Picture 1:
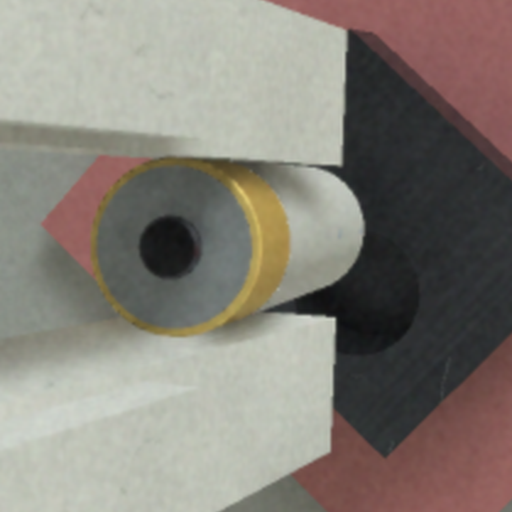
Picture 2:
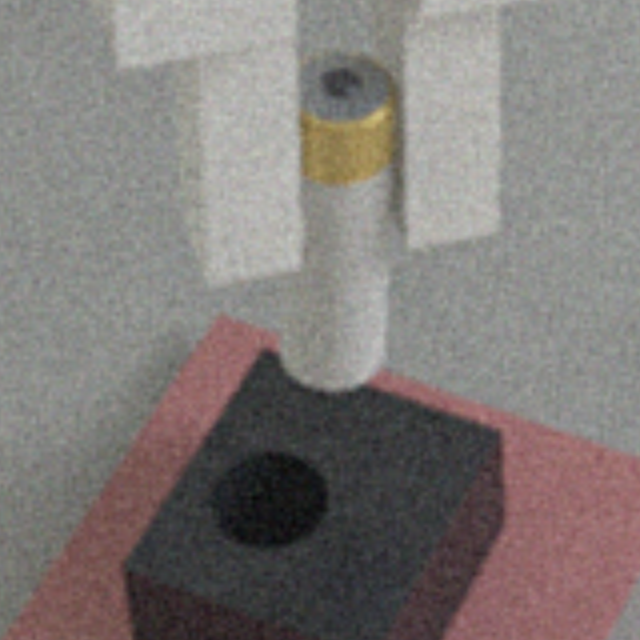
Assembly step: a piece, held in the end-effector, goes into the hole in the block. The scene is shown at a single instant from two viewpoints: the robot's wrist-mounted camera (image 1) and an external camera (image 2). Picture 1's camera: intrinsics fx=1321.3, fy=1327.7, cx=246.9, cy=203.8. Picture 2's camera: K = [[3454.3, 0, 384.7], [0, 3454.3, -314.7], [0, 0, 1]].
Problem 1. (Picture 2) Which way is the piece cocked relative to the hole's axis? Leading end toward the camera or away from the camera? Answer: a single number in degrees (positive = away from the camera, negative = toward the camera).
-1

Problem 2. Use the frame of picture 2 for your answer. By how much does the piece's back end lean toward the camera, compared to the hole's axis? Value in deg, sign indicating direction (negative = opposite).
-1

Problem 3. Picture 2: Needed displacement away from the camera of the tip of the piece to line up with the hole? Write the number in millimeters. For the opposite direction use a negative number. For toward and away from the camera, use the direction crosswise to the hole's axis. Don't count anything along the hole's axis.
-4.3

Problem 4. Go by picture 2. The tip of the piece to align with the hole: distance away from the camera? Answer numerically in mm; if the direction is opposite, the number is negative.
-4.3

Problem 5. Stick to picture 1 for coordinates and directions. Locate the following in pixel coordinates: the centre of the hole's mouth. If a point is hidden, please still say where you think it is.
(355, 292)

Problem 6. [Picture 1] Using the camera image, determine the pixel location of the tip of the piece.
(303, 228)

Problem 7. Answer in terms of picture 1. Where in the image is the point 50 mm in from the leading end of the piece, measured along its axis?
(173, 247)

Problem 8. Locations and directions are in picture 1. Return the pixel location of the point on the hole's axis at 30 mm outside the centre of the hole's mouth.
(311, 335)

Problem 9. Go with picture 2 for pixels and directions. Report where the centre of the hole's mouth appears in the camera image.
(269, 500)

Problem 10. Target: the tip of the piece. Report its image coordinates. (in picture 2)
(332, 352)

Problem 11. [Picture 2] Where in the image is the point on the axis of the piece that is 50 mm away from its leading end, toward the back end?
(340, 86)

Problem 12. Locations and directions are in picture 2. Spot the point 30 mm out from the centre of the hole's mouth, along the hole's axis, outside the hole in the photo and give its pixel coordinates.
(254, 359)

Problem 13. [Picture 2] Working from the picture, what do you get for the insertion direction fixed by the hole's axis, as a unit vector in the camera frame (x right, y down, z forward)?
[0.05, 0.78, 0.62]

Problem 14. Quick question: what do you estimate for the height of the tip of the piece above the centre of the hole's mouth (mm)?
24.8 mm

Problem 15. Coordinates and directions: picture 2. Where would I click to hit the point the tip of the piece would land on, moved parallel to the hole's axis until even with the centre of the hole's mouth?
(342, 467)

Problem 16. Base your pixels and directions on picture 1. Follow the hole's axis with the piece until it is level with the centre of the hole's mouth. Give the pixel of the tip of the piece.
(340, 207)
